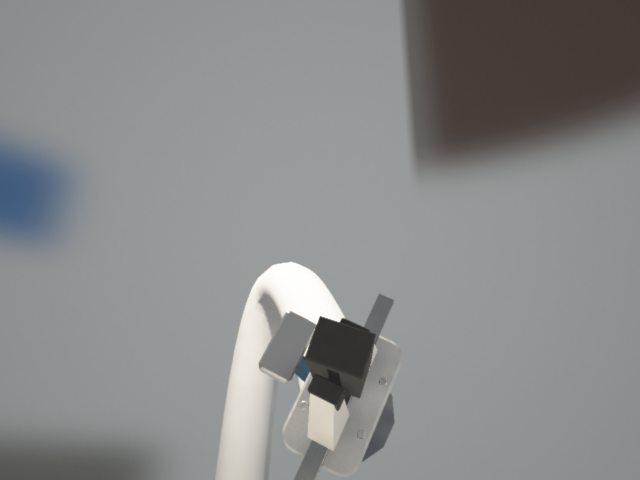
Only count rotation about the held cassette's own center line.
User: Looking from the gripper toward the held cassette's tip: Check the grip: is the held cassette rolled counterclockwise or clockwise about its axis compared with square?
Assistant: Clockwise

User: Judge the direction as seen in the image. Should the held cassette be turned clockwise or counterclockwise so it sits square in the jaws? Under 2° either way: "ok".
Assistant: Clockwise

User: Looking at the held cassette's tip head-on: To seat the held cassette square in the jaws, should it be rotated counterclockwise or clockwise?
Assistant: Clockwise
